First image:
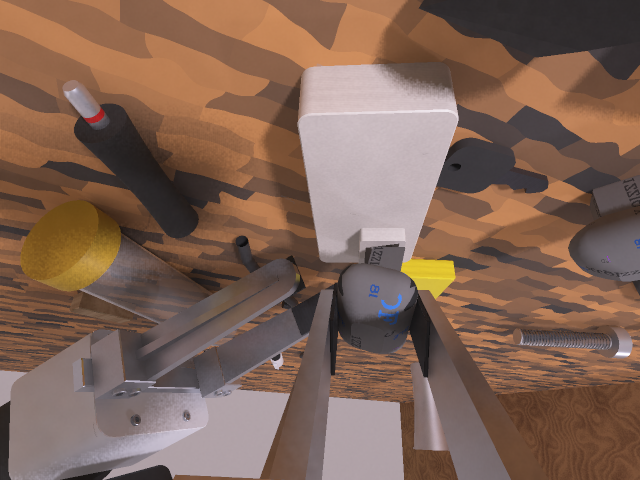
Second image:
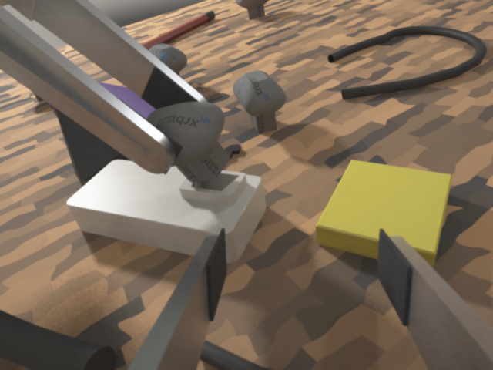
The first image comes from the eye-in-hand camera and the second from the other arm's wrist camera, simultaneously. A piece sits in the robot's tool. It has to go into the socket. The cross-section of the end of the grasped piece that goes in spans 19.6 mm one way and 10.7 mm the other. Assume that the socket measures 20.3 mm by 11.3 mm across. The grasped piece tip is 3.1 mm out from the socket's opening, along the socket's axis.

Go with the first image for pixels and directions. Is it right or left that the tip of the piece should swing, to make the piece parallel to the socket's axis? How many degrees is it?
left, 13.3°
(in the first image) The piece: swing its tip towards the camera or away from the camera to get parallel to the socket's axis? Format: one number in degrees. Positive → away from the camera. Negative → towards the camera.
-17.0
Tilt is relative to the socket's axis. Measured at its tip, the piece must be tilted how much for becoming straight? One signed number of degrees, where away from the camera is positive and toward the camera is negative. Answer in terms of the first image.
-17.0°
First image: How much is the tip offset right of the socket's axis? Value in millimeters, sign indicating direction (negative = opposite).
+2.1
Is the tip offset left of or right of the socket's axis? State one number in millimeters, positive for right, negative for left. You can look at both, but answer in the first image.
+2.1
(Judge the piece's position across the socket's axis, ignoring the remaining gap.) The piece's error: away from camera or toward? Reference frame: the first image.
Toward the camera.
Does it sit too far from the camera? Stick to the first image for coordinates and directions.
No.
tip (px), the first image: (386, 261)
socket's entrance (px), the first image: (380, 256)
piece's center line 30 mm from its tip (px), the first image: (367, 335)
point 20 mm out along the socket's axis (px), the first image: (382, 309)
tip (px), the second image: (207, 171)
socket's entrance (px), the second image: (212, 180)
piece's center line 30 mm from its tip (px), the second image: (163, 118)
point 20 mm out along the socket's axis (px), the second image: (201, 138)
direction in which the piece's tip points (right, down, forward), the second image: [0.48, 0.61, 0.63]
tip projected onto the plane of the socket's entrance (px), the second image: (209, 177)
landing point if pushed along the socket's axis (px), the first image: (386, 253)
